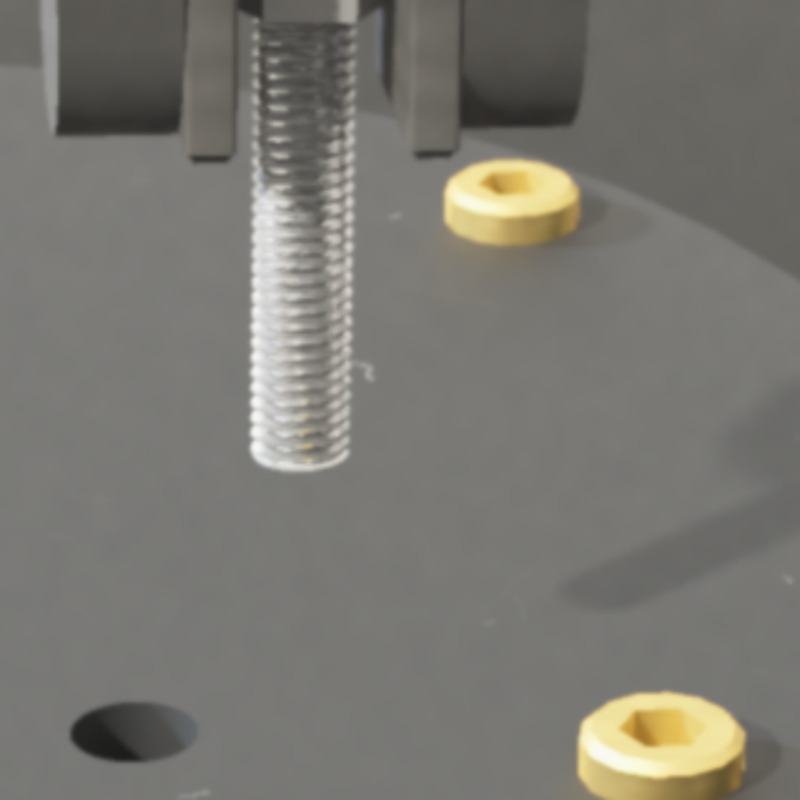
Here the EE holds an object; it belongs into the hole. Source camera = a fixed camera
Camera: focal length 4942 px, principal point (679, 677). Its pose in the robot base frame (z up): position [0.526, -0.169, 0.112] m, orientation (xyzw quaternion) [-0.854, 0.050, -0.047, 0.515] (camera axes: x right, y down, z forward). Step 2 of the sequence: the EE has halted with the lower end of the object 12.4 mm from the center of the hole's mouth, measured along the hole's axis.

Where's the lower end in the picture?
(300, 455)
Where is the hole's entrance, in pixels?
(134, 732)
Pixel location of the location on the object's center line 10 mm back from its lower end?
(302, 225)
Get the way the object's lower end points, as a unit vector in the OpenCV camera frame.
[-0.04, 0.90, 0.43]
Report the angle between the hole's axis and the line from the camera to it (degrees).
62
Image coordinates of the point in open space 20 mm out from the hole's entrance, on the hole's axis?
(122, 290)
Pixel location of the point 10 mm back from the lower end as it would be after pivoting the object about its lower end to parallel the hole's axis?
(298, 228)
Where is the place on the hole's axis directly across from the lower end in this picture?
(127, 463)
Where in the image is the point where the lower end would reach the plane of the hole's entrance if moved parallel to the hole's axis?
(302, 722)
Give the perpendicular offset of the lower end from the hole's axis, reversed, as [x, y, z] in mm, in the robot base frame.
[-7.0, -0.2, 0.0]
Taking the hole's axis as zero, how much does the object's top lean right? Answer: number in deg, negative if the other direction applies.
1
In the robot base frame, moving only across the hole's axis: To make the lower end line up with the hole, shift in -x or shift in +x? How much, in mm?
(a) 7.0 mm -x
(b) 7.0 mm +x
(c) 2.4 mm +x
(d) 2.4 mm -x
a
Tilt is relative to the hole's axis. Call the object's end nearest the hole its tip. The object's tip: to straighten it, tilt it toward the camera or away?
Away, by 2°.
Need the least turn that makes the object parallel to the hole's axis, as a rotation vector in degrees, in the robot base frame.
[2, -1, 0]
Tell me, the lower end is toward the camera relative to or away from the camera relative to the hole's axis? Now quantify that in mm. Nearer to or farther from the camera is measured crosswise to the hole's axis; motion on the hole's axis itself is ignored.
0.6 mm away
